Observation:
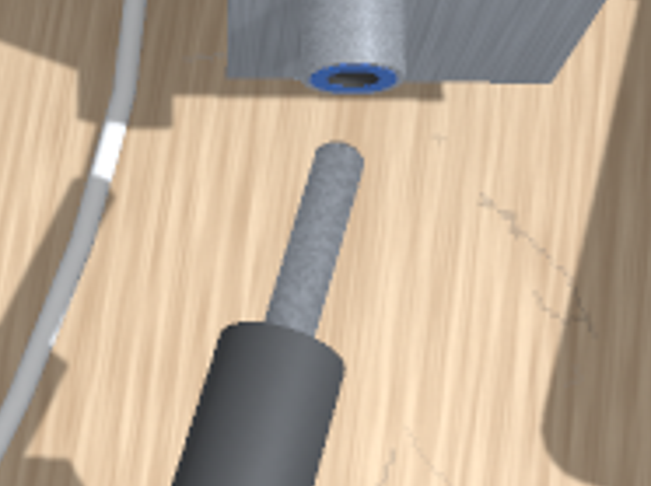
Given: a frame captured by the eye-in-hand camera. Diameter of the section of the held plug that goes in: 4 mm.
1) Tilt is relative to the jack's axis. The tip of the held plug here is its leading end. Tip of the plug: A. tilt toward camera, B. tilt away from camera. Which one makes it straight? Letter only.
A
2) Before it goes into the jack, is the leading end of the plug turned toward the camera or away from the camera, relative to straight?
away
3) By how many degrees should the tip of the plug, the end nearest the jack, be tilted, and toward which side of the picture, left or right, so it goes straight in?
15° to the left
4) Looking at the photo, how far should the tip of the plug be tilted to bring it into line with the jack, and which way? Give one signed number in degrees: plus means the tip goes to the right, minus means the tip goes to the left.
-15°
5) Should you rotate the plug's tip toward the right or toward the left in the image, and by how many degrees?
Toward the left, 15°
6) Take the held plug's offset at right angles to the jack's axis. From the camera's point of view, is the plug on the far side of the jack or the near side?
The near side
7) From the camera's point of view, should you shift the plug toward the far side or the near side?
The far side
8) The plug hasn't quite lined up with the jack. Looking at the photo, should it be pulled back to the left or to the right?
It should be pulled back to the right.
